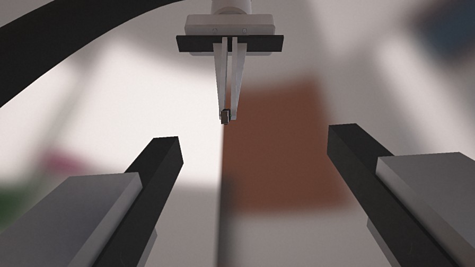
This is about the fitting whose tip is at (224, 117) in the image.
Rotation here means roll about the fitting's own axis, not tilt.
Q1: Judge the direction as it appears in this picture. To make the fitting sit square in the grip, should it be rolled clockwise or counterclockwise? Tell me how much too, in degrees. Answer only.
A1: 2° clockwise
